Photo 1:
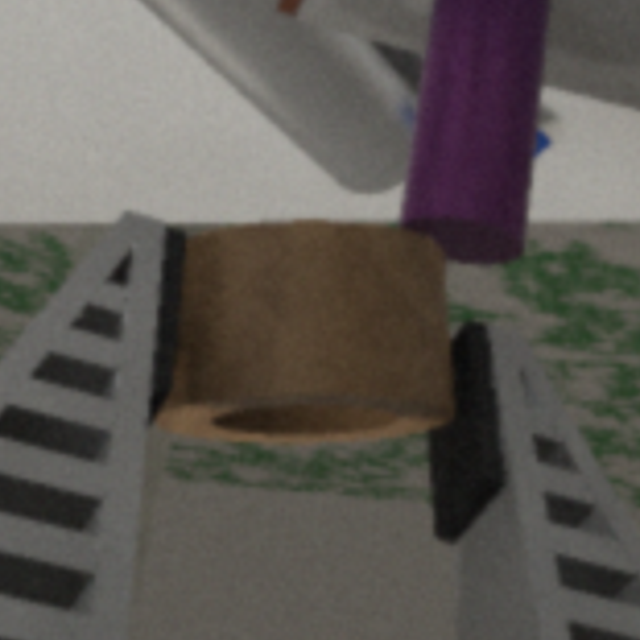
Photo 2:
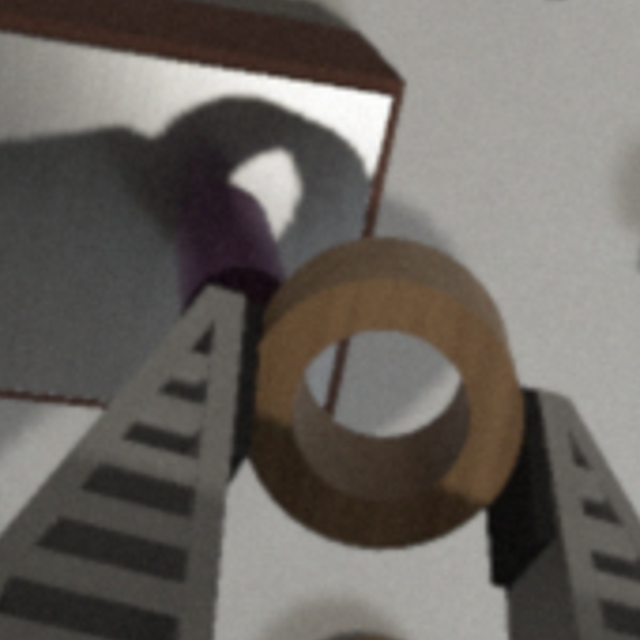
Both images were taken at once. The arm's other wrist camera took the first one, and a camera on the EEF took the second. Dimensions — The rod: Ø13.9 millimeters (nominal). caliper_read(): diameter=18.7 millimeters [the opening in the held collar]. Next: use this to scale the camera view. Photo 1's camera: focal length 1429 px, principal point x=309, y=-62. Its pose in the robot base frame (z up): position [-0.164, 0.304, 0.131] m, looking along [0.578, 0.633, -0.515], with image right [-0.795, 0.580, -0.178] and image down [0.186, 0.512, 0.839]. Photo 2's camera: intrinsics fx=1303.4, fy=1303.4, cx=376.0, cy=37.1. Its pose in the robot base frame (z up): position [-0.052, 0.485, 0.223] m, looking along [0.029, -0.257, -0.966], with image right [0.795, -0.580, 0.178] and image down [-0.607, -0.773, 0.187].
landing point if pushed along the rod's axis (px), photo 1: x=312, y=204
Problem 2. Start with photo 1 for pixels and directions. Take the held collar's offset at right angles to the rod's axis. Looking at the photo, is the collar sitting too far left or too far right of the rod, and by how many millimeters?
Too far left, 16 mm
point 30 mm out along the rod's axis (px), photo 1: x=422, y=533
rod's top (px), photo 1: x=460, y=241
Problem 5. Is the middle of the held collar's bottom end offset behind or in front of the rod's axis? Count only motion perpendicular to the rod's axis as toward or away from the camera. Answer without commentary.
in front
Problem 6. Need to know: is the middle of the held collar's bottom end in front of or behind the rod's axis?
in front
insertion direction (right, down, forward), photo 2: [-0.18, -0.19, 0.97]
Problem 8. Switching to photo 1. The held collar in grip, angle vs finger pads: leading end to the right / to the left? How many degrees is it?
11.9° left
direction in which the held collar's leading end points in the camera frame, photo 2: [0.02, -0.12, 0.99]
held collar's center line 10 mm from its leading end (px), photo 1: x=303, y=356
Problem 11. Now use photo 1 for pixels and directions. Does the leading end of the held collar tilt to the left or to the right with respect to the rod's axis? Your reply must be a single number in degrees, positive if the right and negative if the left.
-11.2
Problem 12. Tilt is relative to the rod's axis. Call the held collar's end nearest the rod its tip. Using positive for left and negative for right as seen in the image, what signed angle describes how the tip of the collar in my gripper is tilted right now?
11.2°
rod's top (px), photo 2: x=239, y=322
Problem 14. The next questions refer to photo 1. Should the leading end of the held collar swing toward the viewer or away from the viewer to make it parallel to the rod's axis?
away
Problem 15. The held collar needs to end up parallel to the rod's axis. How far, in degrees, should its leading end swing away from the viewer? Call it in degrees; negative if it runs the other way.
4.1
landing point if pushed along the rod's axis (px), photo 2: x=373, y=338
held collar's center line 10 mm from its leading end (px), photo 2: x=382, y=393
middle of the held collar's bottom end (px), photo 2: x=383, y=359
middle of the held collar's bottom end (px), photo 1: x=302, y=259
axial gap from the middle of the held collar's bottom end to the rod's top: 6 mm
